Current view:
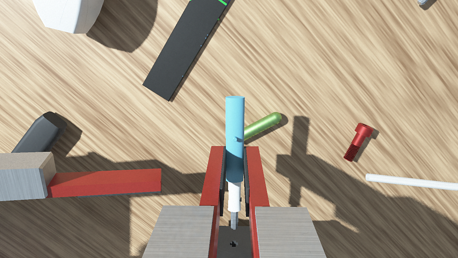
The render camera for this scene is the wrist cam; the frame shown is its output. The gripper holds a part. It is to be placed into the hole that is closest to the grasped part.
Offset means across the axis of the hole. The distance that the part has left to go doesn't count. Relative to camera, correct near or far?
Near
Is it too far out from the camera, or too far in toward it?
Too far out from the camera, 3.0 mm.
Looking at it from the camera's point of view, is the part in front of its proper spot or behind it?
behind
